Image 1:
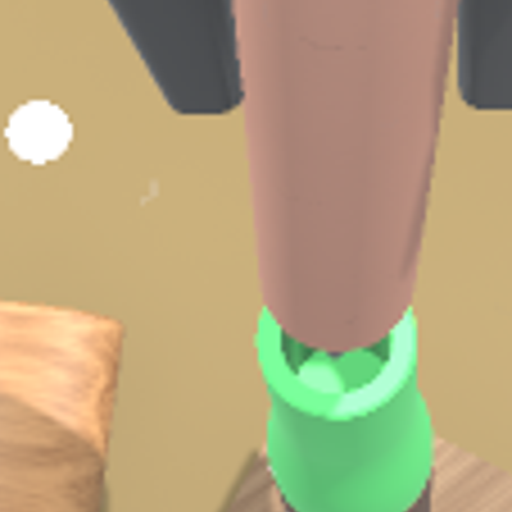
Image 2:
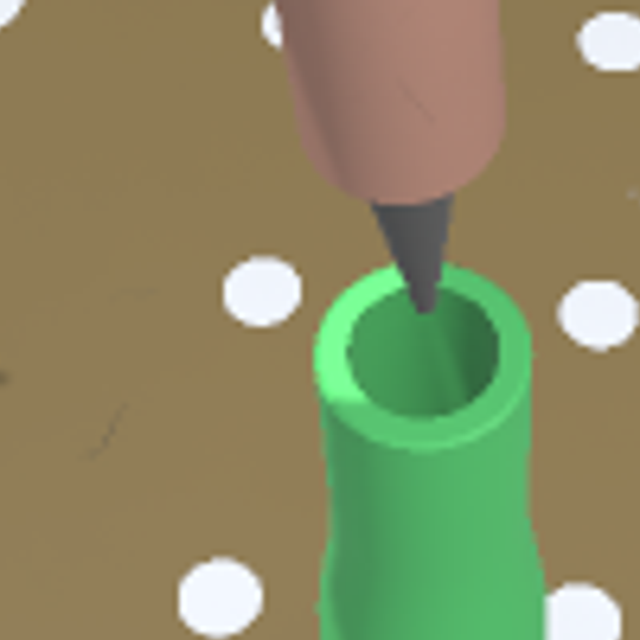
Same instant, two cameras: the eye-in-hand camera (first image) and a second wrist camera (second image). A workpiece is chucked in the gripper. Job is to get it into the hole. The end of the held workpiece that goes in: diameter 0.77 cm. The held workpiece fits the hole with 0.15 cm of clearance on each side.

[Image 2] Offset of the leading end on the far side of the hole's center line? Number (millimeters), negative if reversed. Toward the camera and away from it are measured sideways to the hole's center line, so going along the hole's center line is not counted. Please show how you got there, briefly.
Image 2: leading end at (425, 305), hole at (423, 351)
Image 1: leading end at (335, 351), hole at (336, 338)
Let g be the gap along the axis, d the offset away from image 2's camera, and s the offset to the right in image 2
s ≈ 0.2 mm
In image 2 it looks 3.2 mm out along the axis: 0.5 g + 0.86 d = 3.2
In image 1 it looks -1.2 mm out along the axis: 0.27 g - 0.96 d + 0.02 s = -1.2
Solving: g = 2.9 mm, d = 2.1 mm
Answer: 2.1
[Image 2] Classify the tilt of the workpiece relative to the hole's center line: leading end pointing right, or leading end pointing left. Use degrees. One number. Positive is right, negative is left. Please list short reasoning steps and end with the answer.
Leading end at (425, 305)
30 mm back along its center line: (393, 45)
If it were straight, that would be at (415, 42)
The difference has a component of 23.0 px left
At about 16.92 px/mm, that's 23.0 / 16.92 = 1.4 mm
Its back end leans asin(1.4 / 30) = 3° that way, so its leading end points right
Answer: 3
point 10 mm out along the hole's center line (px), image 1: (332, 308)
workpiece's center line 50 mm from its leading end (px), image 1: (341, 151)
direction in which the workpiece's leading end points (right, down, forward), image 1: [-0.09, 0.16, 0.98]
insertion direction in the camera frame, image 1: [-0.04, 0.15, 0.99]
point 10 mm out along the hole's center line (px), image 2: (420, 275)
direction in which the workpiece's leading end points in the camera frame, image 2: [0.03, 0.49, 0.87]
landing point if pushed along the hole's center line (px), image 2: (426, 326)
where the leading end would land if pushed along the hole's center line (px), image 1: (336, 359)
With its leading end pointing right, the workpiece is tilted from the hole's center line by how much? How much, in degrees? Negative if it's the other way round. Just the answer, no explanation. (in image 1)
-3
